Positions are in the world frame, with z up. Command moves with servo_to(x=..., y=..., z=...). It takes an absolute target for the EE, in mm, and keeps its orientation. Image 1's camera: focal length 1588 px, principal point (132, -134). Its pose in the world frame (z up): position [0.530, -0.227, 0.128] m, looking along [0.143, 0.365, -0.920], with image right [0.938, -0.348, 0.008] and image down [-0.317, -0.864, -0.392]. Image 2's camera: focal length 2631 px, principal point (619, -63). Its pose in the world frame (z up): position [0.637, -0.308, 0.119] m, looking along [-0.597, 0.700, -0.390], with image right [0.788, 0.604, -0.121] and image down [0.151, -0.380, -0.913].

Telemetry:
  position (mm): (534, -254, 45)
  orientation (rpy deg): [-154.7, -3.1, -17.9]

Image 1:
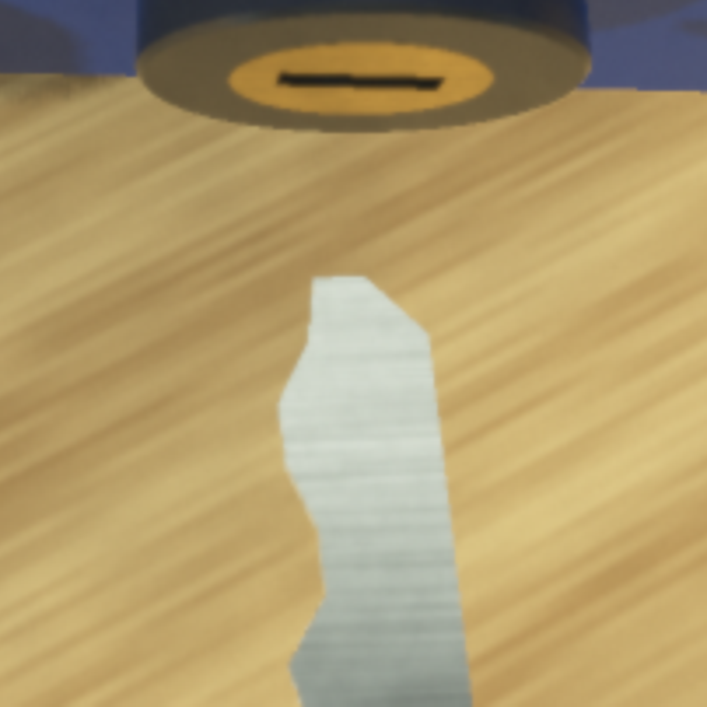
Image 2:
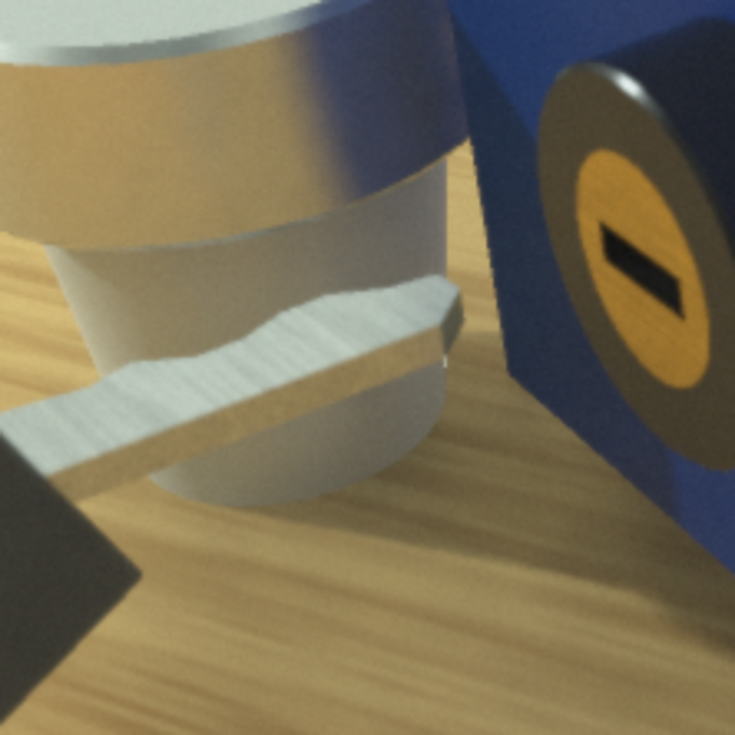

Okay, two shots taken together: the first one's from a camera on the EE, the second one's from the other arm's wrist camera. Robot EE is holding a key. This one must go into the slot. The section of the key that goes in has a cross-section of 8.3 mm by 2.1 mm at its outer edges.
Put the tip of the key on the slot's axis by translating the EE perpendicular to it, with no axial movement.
servo_to(x=536, y=-255, z=43)
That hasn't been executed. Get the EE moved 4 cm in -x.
servo_to(x=494, y=-254, z=45)
